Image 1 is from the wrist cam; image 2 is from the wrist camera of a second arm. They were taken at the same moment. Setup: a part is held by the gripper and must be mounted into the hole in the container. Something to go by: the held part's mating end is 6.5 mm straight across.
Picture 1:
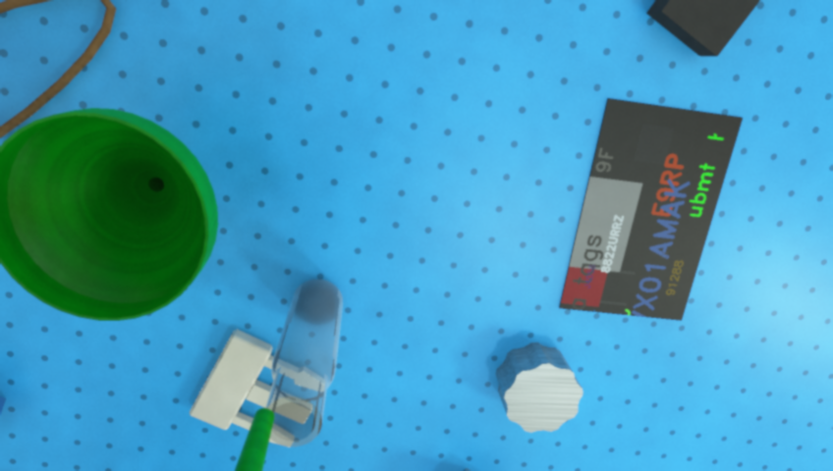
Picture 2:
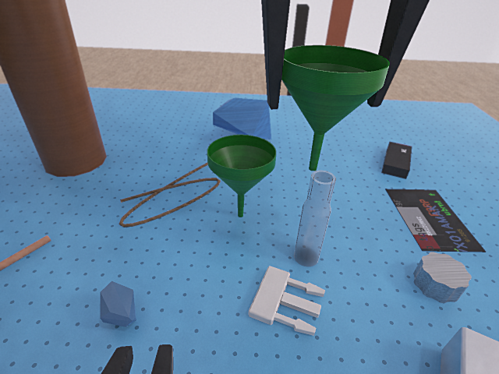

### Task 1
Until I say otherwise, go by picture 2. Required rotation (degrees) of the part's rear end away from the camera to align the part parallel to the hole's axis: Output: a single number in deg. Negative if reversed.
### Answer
0
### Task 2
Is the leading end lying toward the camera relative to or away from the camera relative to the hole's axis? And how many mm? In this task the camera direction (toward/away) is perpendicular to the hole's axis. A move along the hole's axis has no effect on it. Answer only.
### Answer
away, 1.6 mm
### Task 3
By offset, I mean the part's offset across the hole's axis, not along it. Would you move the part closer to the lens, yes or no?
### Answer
Yes
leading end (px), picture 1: (264, 416)
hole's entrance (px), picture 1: (292, 422)
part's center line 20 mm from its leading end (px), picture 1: (249, 468)
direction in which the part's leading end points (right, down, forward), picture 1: [-0.07, -0.31, 0.95]
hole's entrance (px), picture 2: (323, 177)
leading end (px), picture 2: (312, 169)
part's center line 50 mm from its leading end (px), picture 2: (326, 94)
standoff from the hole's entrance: 3.7 mm
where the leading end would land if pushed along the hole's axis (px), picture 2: (311, 173)
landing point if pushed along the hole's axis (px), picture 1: (267, 408)
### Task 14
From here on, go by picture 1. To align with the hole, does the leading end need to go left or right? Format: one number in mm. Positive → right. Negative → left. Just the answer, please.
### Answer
+7.5
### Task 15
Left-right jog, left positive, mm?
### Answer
-7.5 mm
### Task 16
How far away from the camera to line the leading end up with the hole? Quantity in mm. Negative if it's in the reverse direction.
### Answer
+2.8
